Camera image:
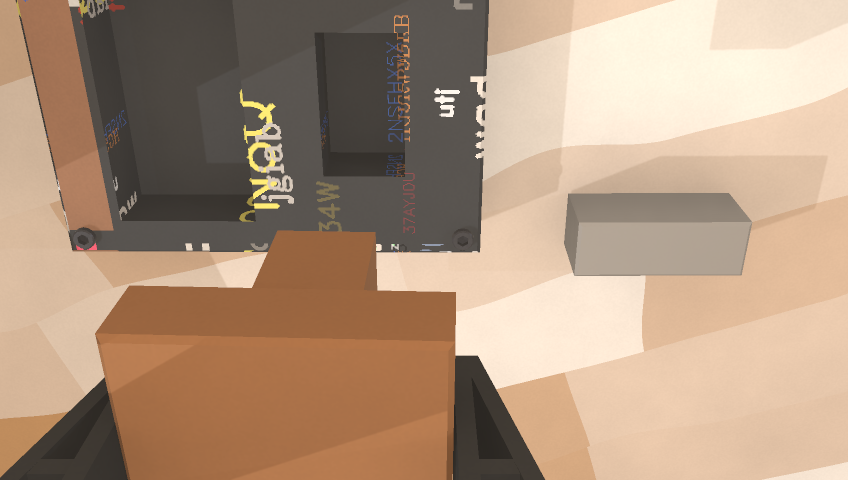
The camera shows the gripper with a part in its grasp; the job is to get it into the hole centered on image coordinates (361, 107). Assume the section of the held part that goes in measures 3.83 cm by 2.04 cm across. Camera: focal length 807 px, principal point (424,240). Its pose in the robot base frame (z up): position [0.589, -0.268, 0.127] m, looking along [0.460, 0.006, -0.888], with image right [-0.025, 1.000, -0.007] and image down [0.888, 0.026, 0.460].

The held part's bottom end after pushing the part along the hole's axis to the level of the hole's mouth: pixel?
(356,184)
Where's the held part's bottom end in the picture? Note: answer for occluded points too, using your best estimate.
(331,309)
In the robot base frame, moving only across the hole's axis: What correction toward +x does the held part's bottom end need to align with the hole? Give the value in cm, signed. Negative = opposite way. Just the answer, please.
-2.33
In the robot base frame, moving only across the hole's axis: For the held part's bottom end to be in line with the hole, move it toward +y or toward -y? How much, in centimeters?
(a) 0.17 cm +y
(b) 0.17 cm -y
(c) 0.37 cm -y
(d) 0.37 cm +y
a
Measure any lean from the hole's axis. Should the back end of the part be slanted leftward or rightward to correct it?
It should be slanted rightward.
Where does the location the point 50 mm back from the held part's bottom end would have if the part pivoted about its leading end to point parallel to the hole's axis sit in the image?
(297,474)
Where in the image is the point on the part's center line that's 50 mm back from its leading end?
(288,474)
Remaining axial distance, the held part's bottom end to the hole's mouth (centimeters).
6.87 cm
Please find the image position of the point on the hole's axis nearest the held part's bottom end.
(336,213)
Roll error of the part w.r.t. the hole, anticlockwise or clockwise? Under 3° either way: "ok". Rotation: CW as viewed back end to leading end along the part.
ok
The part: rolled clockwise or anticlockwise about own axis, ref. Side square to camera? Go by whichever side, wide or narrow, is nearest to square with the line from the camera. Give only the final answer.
anticlockwise
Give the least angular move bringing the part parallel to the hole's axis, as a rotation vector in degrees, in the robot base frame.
[-2, 0, 0]
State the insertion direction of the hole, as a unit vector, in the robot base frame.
[0.00, 0.00, -1.00]
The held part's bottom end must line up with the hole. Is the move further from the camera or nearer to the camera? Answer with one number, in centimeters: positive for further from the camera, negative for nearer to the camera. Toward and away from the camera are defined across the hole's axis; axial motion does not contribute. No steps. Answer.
-2.31
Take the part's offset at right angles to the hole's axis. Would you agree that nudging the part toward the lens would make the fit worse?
No
